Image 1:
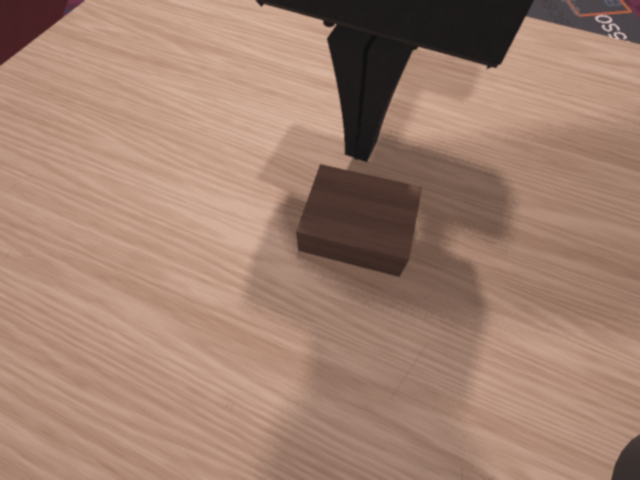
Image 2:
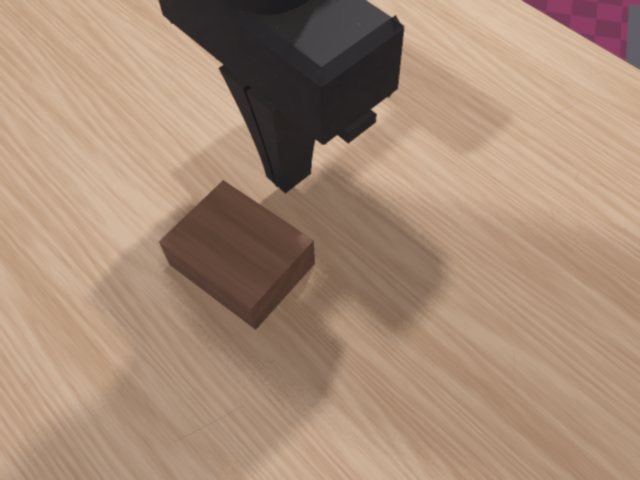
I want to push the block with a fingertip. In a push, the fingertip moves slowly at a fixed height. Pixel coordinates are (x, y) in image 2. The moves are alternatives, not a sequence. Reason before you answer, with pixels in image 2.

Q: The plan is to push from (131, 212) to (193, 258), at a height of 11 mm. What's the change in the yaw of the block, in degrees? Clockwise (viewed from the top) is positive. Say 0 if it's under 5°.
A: Center of mass: (239, 252)
Looking along the push, its line passes 15 mm right of the center of mass.
Pushing on the right turns it counterclockwise.
Answer: -11

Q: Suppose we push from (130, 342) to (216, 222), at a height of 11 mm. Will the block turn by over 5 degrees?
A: Center of mass: (239, 252)
Looking along the push, its line passes 19 mm left of the center of mass.
Pushing on the left turns it clockwise.
Answer: Yes

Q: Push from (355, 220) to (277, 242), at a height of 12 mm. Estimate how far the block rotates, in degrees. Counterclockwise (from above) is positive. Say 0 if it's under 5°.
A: Center of mass: (239, 252)
The line of the push goes through the center of mass.
The fingertip meets that side 35° from head-on, so it slides along it, and the force ends up left of the center of mass.
That turns it clockwise.
Answer: -9

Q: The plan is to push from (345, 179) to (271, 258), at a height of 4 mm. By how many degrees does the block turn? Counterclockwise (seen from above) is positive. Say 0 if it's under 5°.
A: Center of mass: (239, 252)
Looking along the push, its line passes 11 mm left of the center of mass.
Pushing on the left turns it clockwise.
Answer: -17

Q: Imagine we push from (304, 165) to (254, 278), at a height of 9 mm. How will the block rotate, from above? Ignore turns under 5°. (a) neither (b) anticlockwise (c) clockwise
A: Center of mass: (239, 252)
Looking along the push, its line passes 11 mm left of the center of mass.
Pushing on the left turns it clockwise.
Answer: c

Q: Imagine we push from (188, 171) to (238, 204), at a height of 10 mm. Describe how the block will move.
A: Center of mass: (239, 252)
Looking along the push, its line passes 21 mm left of the center of mass.
Pushing on the left turns it clockwise.
Answer: It slides, and turns clockwise by about 15° (seen from above).
